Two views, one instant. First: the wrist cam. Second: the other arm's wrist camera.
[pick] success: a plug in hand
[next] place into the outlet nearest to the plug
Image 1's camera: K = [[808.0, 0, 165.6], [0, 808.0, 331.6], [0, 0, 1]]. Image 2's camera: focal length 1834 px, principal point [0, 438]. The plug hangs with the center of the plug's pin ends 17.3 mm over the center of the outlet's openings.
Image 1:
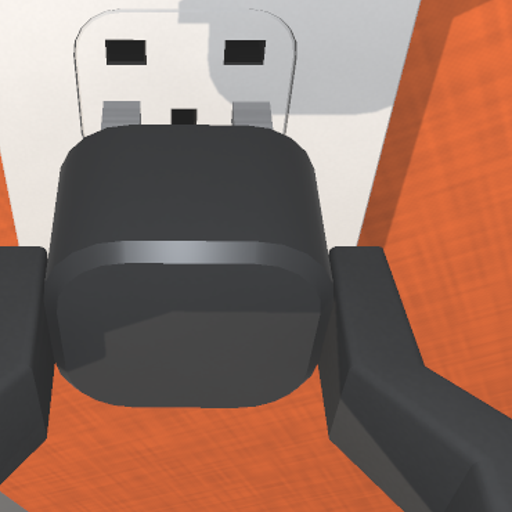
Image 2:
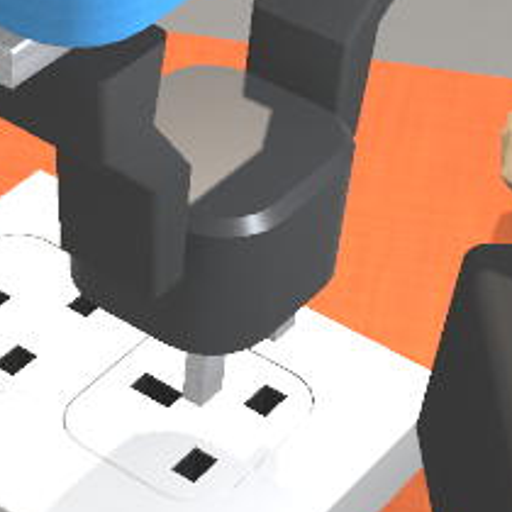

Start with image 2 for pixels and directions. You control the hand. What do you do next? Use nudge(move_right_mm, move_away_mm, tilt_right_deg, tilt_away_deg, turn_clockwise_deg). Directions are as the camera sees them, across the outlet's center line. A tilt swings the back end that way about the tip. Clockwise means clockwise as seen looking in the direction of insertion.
nudge(0.0, 0.0, 0, 0, 0)
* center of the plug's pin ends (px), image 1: [185, 153]
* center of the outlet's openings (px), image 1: [184, 96]
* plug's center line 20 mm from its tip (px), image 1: [186, 230]
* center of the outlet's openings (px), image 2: [188, 408]
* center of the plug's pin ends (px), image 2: [195, 339]
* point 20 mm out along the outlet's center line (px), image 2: [196, 327]
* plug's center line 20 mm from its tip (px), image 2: [204, 251]
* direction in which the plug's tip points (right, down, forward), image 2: [0.00, 0.71, 0.71]
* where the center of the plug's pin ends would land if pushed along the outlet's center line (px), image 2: [189, 408]
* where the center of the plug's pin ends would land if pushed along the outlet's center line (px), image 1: [184, 96]
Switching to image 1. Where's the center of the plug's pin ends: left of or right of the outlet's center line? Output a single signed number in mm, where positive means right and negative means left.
0.0
